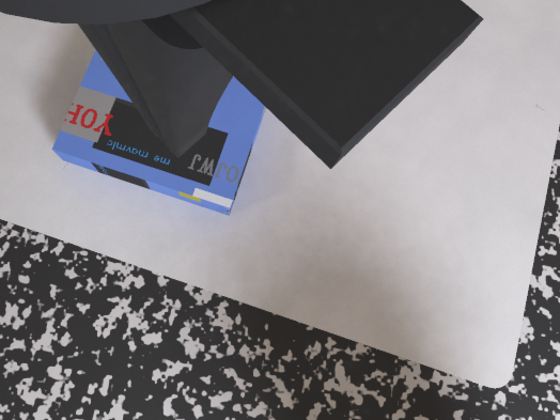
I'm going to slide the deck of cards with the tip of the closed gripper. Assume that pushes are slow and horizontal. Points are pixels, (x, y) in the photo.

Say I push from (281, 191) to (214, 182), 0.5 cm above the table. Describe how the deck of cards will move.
It slides, and turns clockwise by about 15° (seen from above).
